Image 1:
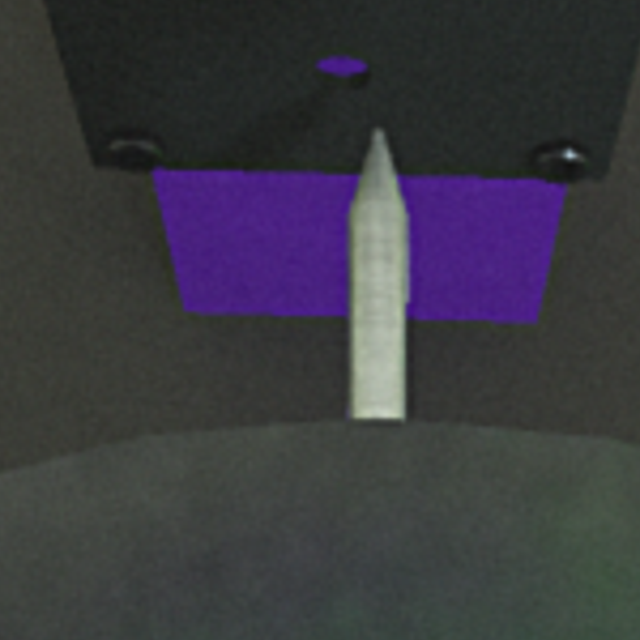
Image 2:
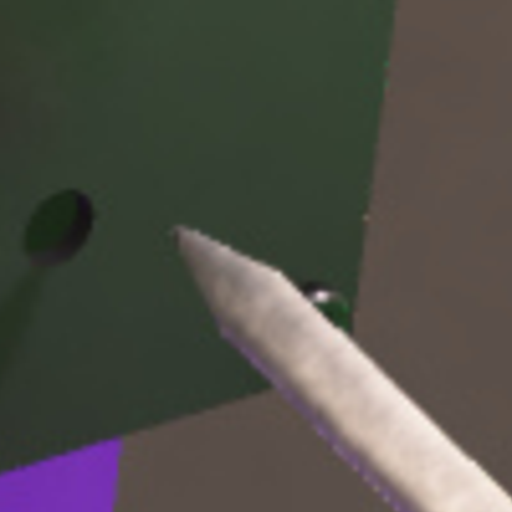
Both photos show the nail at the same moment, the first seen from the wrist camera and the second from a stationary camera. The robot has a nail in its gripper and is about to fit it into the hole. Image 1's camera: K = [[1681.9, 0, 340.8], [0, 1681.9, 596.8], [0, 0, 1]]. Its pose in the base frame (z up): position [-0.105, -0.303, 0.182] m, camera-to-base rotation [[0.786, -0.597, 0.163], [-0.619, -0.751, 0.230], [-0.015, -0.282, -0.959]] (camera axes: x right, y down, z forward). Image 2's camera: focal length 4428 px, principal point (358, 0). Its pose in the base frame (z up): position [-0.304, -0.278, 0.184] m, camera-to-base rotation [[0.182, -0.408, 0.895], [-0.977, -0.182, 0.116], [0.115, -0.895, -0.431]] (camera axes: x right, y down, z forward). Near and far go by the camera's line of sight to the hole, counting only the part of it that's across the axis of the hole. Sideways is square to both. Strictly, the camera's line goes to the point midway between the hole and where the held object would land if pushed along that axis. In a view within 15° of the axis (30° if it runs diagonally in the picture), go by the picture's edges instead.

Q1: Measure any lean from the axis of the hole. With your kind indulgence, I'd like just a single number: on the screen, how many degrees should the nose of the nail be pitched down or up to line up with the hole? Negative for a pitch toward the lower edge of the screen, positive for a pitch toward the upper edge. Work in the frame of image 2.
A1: -7.0°

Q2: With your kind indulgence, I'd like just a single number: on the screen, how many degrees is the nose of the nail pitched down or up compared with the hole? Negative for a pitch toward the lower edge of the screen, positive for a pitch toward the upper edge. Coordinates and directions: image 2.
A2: +7.0°

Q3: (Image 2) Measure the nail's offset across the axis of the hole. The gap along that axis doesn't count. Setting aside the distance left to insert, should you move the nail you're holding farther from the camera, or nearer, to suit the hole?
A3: Nearer

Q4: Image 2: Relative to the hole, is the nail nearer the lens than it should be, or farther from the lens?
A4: Farther

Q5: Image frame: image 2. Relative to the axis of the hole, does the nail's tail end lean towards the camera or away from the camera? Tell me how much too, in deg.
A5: 8.2° away
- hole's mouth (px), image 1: (341, 75)
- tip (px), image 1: (378, 131)
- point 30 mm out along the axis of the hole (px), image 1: (328, 358)
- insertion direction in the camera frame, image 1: [0.04, -0.96, 0.28]
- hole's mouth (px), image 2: (58, 229)
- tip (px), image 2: (177, 230)
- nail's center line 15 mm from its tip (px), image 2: (314, 367)
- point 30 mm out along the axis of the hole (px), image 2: (336, 438)
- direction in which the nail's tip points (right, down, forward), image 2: [-0.61, -0.56, 0.56]
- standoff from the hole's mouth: 7.8 mm
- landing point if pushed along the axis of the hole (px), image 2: (108, 180)
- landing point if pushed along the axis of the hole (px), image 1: (380, 59)

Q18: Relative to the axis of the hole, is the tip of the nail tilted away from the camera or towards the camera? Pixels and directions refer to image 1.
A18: towards

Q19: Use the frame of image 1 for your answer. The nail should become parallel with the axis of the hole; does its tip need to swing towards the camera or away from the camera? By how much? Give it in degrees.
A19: 10.7° away
